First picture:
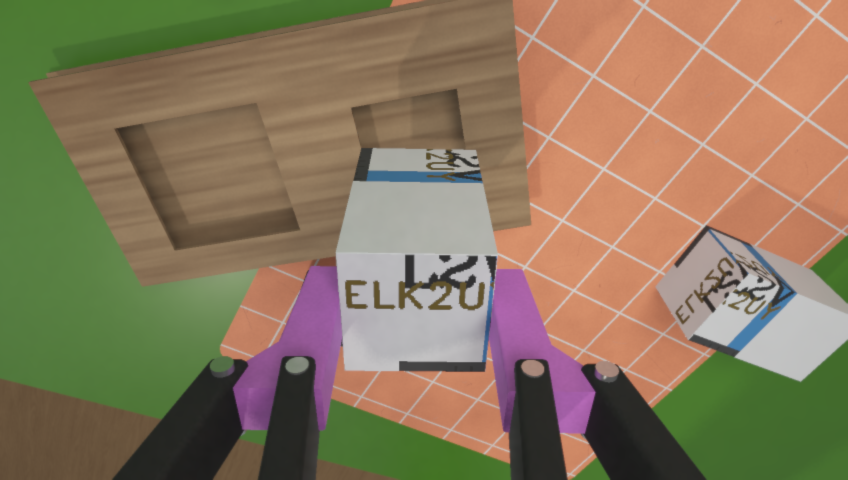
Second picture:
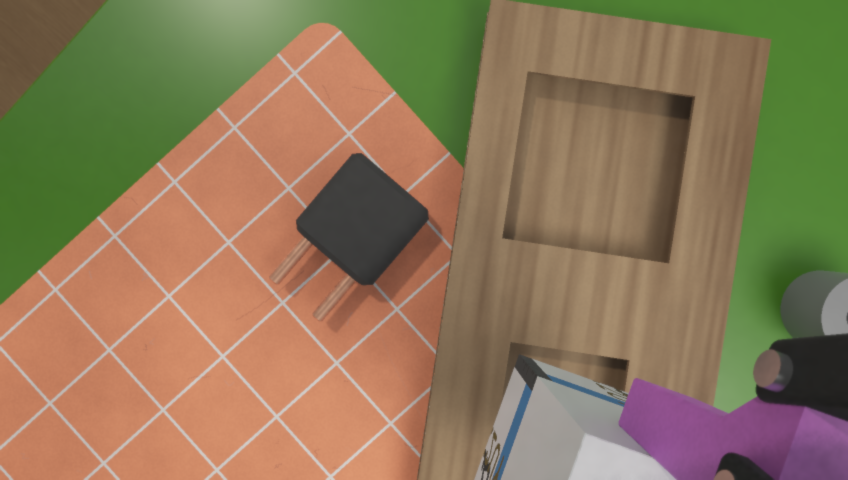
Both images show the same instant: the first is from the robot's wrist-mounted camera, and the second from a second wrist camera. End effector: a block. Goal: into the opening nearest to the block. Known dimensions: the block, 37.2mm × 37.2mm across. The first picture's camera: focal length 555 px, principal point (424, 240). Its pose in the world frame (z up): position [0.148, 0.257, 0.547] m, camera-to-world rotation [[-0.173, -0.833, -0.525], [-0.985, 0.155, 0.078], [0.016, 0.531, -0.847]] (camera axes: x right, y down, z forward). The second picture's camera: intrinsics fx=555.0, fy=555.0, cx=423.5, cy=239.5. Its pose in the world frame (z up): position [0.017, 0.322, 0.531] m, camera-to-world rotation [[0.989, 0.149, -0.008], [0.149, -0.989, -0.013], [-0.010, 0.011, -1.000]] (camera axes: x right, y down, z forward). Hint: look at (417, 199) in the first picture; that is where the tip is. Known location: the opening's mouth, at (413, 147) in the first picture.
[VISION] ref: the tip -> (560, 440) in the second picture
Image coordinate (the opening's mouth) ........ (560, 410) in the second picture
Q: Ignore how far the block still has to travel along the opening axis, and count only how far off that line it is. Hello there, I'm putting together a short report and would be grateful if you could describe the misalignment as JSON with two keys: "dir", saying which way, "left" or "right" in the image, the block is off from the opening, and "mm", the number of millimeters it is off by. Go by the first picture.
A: {"dir": "right", "mm": 1.5}
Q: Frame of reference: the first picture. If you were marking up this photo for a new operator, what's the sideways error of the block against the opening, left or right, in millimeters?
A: Right, 1.5 mm
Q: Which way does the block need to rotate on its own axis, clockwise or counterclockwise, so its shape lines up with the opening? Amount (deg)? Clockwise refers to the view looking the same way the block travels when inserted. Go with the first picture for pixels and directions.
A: Counterclockwise, 11°
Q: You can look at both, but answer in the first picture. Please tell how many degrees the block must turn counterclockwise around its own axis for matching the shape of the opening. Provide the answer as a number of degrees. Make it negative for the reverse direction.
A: +11
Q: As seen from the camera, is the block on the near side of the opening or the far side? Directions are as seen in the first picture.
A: far
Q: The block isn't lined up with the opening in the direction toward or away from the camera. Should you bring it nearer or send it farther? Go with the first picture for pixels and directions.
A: Nearer
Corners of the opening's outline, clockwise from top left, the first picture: (350, 107), (456, 88), (470, 185), (374, 201)
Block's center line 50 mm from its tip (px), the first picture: (416, 286)
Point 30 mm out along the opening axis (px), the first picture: (413, 183)
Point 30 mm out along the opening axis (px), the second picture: (587, 445)
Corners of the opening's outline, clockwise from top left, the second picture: (510, 342), (629, 360), (611, 478), (492, 460)
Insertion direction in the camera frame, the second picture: [0.01, -0.01, 1.00]
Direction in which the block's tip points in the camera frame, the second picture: [0.00, 0.00, 1.00]
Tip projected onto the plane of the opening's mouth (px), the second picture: (539, 407)
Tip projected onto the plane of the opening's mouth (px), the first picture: (417, 164)
